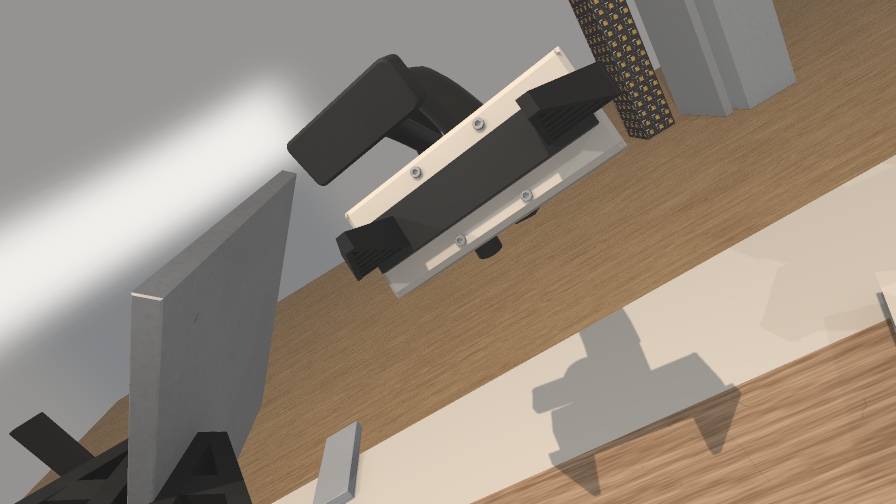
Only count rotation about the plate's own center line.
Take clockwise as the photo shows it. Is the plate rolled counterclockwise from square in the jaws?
no
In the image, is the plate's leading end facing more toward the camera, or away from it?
away
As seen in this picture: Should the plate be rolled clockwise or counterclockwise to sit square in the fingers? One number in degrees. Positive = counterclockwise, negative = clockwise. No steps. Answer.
14
